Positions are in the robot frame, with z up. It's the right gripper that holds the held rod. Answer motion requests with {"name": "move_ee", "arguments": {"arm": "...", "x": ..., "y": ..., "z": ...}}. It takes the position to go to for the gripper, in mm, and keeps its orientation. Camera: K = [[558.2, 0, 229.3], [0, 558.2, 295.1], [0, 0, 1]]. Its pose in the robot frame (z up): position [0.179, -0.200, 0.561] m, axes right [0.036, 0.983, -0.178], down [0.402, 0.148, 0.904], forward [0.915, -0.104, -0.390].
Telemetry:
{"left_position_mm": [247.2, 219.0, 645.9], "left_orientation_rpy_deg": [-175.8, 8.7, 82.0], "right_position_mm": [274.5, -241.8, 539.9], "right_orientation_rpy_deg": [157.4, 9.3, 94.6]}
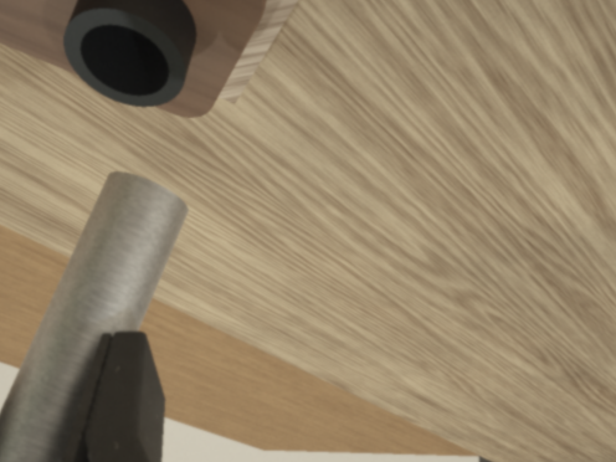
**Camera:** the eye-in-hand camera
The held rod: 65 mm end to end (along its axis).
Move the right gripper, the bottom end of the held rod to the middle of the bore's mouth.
{"name": "move_ee", "arguments": {"arm": "right", "x": 265.0, "y": -250.1, "z": 517.6}}
